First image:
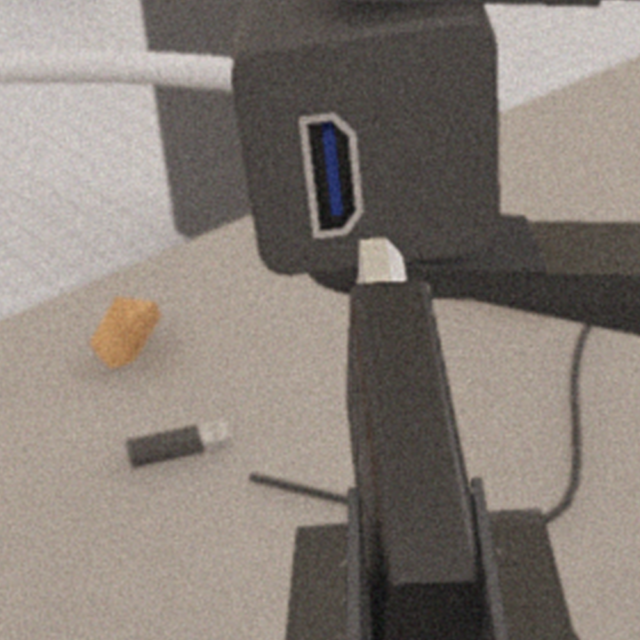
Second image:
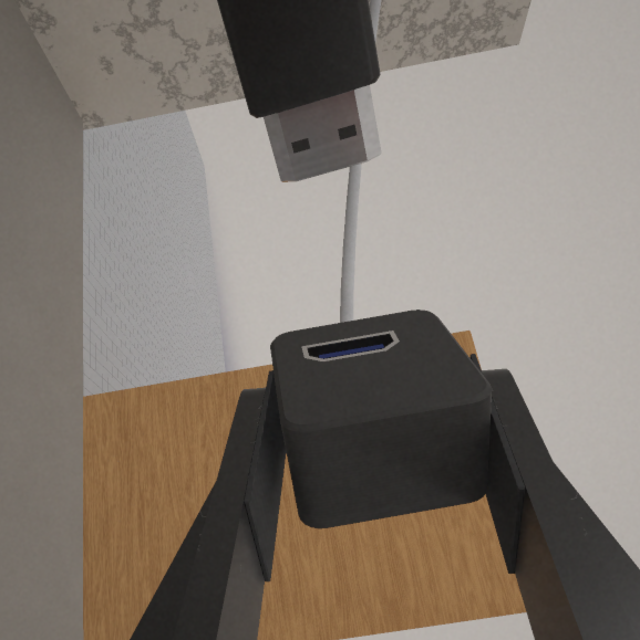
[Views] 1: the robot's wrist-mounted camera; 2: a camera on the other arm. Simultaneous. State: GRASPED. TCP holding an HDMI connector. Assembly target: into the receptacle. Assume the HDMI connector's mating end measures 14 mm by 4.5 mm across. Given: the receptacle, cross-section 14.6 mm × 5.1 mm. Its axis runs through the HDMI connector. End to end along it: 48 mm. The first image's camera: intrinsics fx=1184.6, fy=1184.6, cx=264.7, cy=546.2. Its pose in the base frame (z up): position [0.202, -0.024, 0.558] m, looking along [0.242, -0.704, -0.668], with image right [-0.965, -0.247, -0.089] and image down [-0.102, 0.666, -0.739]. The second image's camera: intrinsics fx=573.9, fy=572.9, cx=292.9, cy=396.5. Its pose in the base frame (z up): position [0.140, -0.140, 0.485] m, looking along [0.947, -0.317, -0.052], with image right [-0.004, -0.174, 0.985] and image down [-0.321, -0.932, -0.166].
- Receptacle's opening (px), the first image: (332, 176)
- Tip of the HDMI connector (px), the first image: (378, 293)
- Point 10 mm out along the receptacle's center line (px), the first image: (334, 210)
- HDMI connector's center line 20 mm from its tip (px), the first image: (396, 415)
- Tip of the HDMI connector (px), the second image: (330, 168)
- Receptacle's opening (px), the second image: (350, 347)
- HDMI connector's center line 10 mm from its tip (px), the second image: (312, 88)
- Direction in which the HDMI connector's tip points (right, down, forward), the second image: [0.26, 0.79, 0.55]
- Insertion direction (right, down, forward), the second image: [0.14, 0.84, 0.53]
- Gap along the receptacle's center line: 29.9 mm
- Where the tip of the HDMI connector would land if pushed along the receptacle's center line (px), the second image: (350, 359)
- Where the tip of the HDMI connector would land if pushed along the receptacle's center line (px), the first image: (366, 178)

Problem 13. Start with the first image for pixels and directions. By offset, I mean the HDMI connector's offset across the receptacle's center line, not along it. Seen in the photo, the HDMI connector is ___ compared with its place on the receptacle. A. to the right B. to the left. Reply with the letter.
A

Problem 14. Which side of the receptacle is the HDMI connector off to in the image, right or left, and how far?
Right, 4.2 mm

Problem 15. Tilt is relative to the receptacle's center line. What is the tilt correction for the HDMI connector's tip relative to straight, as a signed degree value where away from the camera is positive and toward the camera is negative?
+7.2°

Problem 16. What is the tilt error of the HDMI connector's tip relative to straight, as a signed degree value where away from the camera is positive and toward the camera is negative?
-7.2°

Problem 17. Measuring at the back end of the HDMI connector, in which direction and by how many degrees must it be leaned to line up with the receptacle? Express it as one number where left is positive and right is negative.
+1.9°

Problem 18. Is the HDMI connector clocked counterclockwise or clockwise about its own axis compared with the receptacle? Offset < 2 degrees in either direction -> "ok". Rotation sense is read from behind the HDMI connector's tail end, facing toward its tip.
Clockwise

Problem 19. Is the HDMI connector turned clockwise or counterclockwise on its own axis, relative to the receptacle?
Clockwise

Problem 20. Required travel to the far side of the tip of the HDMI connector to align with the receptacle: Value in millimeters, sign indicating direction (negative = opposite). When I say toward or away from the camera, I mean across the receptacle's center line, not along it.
-0.7

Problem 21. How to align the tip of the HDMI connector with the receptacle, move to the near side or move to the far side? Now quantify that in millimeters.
0.7 mm to the near side
